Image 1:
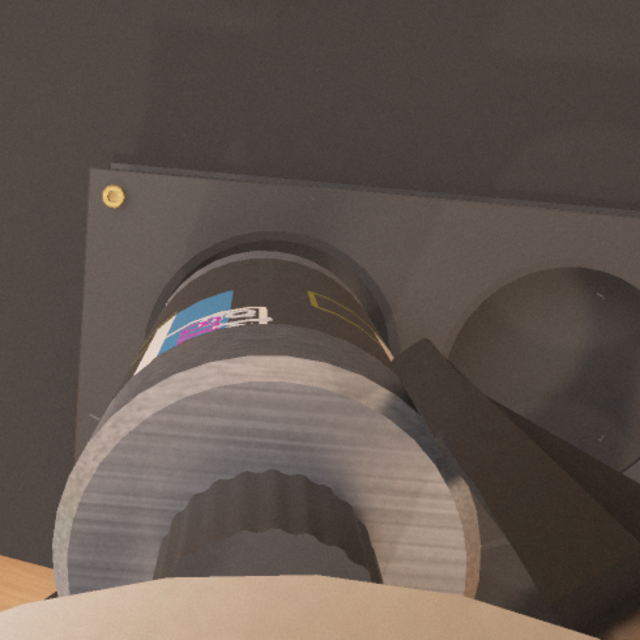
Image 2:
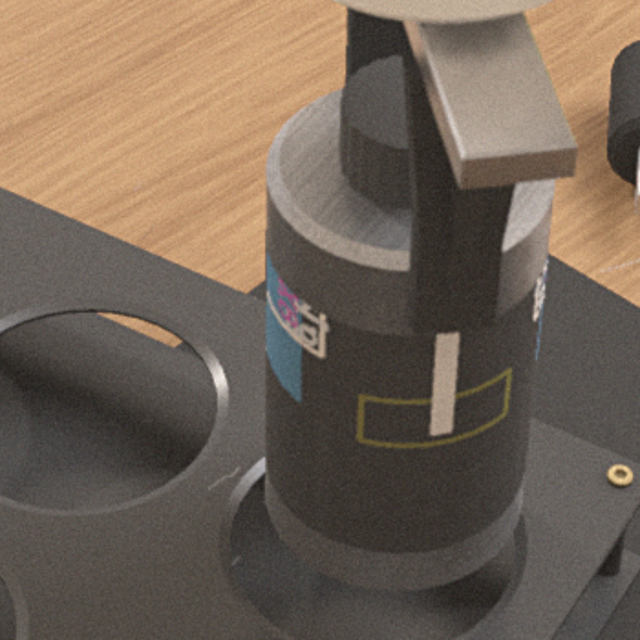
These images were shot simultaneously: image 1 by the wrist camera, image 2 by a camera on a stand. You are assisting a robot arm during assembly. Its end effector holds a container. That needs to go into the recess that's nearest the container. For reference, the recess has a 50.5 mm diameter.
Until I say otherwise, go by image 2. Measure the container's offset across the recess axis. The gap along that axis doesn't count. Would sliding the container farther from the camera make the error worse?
Yes
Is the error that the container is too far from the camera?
Yes
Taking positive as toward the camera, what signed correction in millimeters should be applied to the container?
+0.7 mm
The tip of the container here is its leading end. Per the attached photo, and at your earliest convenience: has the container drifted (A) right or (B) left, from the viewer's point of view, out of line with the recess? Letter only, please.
A
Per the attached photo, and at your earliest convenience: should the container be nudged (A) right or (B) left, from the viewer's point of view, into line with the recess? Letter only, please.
B
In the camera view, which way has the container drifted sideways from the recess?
To the right
